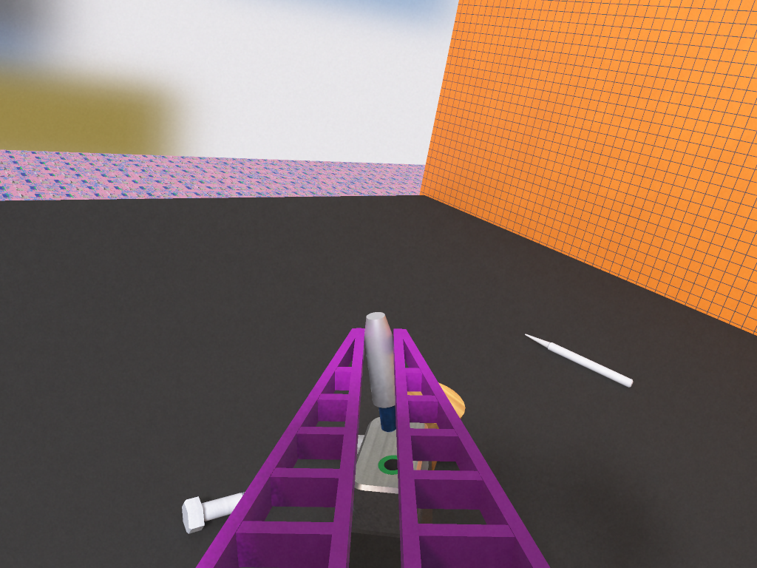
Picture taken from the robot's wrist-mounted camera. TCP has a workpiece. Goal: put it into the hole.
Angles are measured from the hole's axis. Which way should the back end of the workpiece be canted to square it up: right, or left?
It should be canted right.
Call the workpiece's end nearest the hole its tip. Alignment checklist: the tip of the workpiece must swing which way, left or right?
left
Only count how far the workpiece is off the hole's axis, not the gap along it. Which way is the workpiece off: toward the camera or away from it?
Away from the camera, 1.0 mm.
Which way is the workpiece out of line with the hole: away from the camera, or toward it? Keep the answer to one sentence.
It is out of line away from the camera.
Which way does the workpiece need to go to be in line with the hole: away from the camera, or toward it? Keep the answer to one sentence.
It needs to go toward the camera.
